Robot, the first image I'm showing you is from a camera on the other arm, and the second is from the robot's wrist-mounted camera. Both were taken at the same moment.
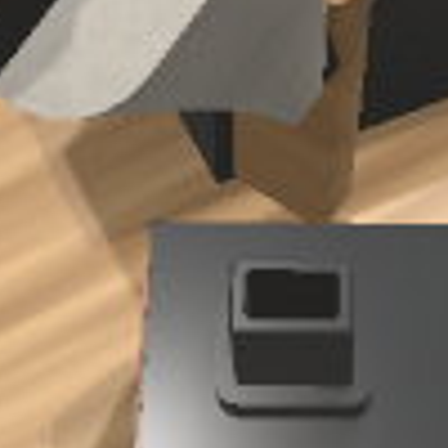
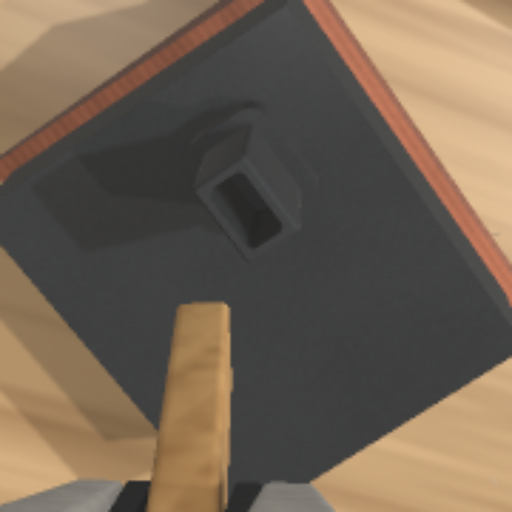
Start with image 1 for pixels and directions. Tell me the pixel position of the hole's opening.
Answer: [291, 295]

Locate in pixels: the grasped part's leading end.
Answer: [293, 181]

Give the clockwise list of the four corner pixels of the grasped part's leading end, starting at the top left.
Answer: [266, 132], [354, 188], [321, 231], [231, 174]

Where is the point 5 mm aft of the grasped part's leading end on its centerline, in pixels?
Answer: [294, 152]

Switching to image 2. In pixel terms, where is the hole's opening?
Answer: [246, 211]

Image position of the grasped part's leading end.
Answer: [204, 346]

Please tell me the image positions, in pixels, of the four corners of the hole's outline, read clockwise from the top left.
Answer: [205, 192], [241, 169], [285, 229], [250, 251]

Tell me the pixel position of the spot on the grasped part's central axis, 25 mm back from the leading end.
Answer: [189, 506]

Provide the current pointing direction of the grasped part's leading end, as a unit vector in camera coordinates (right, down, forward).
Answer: [-0.13, -0.29, 0.95]

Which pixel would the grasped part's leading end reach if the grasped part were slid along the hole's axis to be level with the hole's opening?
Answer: [231, 227]

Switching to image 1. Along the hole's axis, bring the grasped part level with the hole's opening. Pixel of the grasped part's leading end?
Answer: [299, 321]

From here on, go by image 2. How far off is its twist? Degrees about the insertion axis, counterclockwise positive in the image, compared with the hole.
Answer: -33.9

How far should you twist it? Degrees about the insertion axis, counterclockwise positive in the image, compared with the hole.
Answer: +33.9

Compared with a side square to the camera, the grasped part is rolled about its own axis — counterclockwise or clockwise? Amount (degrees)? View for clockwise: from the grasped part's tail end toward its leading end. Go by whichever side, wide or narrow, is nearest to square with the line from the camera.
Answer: counterclockwise, 7.0°

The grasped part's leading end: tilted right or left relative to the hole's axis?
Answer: left

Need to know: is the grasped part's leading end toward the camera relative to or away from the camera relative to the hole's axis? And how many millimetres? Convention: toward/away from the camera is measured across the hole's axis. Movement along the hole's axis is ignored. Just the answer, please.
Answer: away, 2 mm
